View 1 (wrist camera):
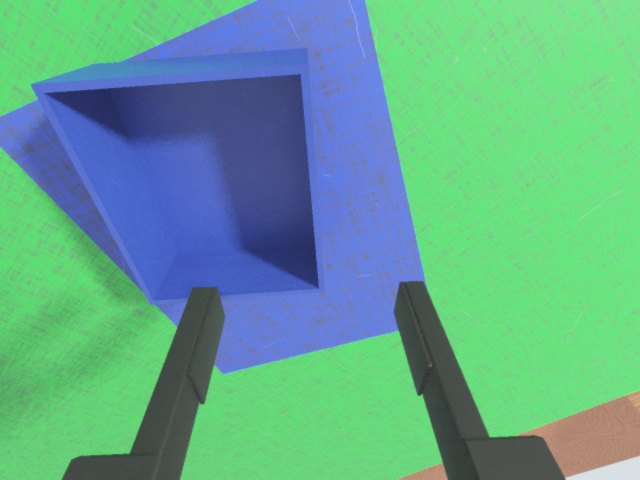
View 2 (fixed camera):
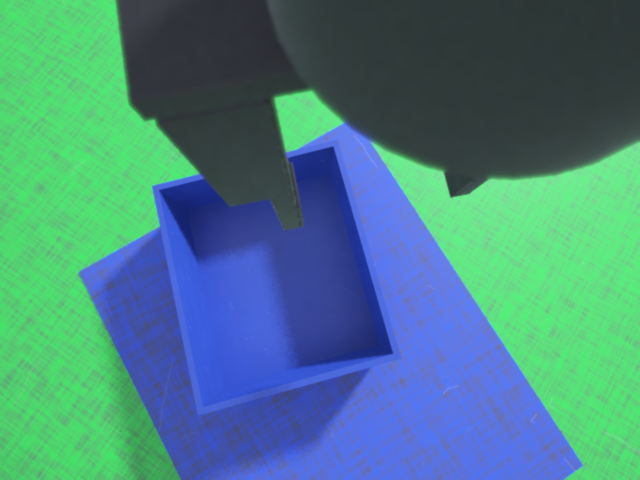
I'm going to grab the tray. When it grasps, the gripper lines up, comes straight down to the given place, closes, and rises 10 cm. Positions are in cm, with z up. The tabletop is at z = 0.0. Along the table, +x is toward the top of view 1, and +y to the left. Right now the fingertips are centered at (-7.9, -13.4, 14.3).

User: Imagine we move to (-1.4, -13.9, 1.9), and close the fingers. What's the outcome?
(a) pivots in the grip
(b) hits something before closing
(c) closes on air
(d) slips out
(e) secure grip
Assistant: b
